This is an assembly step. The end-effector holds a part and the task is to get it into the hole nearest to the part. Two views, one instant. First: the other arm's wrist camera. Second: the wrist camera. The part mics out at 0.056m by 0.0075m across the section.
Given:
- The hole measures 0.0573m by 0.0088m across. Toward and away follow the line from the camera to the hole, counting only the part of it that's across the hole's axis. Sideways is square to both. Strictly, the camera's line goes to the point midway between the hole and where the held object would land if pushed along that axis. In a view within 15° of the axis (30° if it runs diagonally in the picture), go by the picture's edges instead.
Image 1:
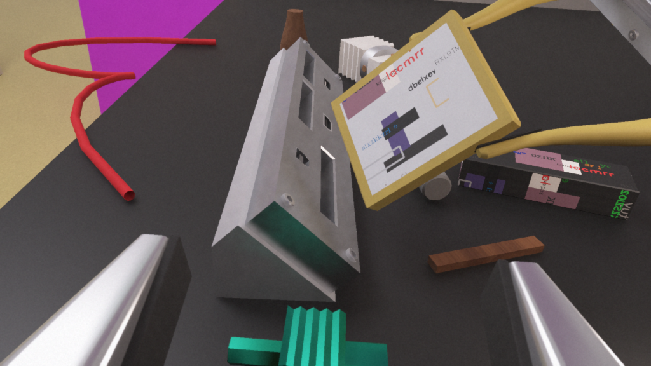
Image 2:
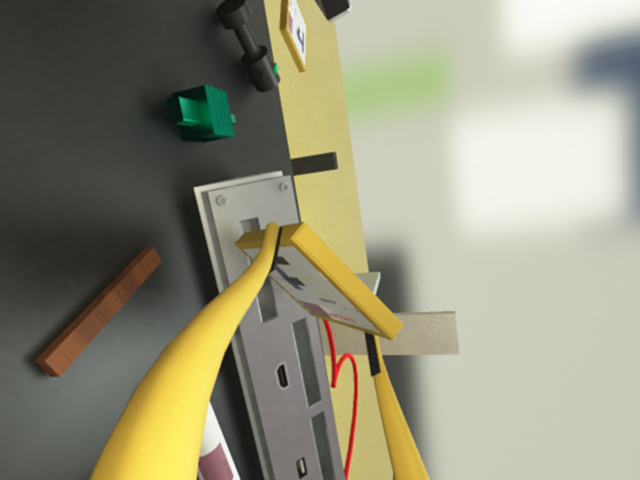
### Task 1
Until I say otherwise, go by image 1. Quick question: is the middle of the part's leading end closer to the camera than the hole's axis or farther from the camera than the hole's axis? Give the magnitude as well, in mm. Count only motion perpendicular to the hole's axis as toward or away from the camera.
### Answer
Closer, 1.4 mm
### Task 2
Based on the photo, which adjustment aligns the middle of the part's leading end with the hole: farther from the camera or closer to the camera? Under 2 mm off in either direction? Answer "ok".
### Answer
ok
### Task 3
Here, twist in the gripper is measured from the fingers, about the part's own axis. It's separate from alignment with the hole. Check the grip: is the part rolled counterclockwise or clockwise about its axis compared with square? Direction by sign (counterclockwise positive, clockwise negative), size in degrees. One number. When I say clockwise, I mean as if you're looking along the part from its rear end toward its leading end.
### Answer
0
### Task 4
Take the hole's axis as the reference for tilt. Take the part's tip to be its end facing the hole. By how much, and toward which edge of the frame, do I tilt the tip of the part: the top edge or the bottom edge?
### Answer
4° toward the bottom edge
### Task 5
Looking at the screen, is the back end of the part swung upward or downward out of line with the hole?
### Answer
downward
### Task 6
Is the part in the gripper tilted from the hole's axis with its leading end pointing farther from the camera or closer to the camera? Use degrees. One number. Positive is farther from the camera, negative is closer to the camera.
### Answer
9
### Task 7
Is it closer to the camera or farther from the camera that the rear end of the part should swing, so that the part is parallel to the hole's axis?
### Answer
Farther
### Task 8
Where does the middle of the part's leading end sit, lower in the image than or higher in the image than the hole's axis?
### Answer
Higher
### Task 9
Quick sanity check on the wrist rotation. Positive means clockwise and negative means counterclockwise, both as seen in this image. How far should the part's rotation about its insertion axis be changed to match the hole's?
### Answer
32°
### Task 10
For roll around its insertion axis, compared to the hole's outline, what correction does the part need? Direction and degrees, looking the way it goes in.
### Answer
Clockwise 32°
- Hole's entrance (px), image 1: (328, 182)
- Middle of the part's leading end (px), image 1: (351, 155)
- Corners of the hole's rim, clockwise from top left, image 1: (322, 147), (333, 158), (336, 224), (321, 211)
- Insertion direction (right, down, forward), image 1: [-0.73, 0.58, 0.35]
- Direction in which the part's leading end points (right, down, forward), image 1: [-0.73, 0.49, 0.49]
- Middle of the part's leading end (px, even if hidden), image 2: (278, 275)
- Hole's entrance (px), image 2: (260, 271)
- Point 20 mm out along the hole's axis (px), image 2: (275, 279)
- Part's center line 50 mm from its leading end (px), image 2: (328, 281)
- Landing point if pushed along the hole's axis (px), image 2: (265, 269)
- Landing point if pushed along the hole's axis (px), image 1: (323, 177)
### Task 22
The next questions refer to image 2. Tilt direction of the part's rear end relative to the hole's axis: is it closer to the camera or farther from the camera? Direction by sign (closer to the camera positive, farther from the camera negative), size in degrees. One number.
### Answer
7
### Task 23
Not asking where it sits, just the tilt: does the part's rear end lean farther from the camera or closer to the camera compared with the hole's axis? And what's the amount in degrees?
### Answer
Closer, 7°
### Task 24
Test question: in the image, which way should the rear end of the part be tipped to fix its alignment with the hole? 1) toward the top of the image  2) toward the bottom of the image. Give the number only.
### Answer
2
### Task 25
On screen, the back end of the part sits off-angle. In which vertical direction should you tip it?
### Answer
Down
